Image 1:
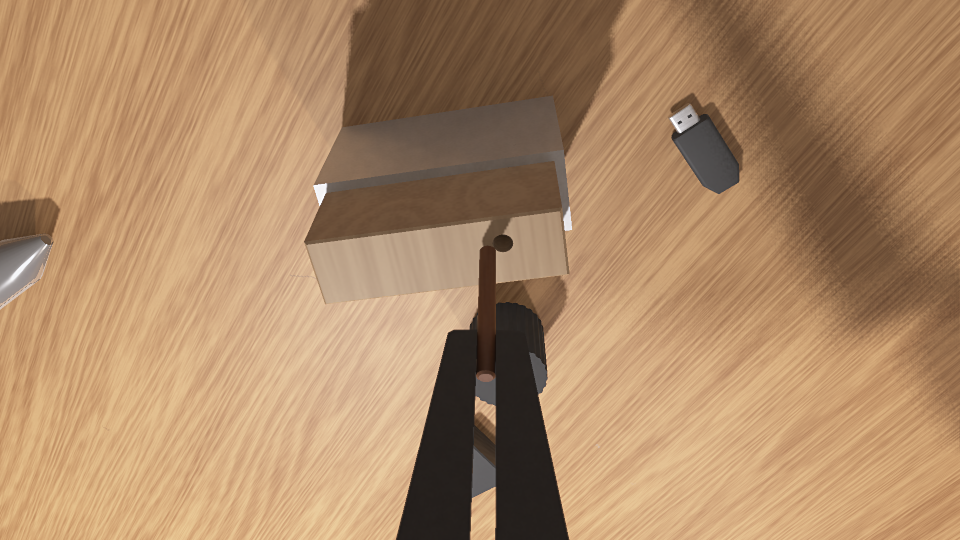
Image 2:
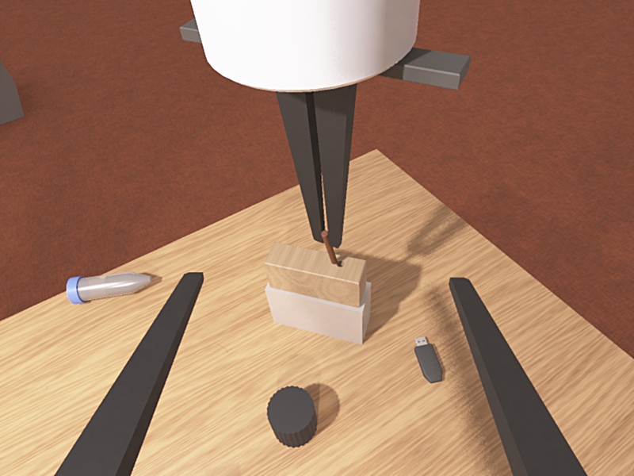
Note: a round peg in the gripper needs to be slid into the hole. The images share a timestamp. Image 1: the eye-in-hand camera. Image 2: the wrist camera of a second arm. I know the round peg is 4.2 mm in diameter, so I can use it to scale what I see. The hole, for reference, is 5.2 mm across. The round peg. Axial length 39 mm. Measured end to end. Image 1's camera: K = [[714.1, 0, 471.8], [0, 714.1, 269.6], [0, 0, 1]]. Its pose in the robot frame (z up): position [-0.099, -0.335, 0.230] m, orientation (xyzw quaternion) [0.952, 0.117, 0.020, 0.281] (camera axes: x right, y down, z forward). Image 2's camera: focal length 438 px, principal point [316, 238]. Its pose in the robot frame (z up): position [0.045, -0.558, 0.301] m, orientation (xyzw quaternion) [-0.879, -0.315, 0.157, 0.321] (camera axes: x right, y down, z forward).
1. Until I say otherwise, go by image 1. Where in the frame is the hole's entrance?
[502, 243]
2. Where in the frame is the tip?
[487, 250]
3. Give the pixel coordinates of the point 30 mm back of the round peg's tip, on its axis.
[486, 344]
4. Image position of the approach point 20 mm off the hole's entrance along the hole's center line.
[503, 287]
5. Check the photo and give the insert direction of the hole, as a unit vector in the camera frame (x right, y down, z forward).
[0.03, -0.54, 0.84]
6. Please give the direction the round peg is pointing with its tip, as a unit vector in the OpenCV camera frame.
[0.03, -0.73, 0.69]
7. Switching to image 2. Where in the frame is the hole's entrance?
[340, 263]
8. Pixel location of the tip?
[334, 261]
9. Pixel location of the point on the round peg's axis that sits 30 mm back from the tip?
[327, 240]
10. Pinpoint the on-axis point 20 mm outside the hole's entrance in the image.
[339, 244]
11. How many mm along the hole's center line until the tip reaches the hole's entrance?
1.5 mm
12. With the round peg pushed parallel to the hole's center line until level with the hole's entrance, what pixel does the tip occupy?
[334, 263]
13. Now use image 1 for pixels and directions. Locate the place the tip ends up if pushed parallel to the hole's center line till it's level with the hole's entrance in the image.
[487, 246]
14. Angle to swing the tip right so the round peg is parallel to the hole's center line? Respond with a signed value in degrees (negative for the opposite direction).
0
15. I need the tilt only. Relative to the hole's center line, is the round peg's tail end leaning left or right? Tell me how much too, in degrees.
0°
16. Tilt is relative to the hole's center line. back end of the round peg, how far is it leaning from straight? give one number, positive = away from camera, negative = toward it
+14°
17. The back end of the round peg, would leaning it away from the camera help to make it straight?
No
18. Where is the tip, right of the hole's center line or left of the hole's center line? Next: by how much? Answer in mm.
Left, 3.8 mm
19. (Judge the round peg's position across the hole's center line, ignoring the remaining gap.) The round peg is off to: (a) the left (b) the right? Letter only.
a
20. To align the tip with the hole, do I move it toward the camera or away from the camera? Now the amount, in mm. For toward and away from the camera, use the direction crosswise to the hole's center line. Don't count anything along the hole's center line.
Toward, 1.0 mm
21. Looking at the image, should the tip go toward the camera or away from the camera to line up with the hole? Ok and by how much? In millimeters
Toward, 1.0 mm
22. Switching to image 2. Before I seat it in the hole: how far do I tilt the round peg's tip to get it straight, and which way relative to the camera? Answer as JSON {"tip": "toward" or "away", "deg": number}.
{"tip": "toward", "deg": 12}
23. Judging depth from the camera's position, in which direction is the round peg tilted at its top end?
Toward the camera's position
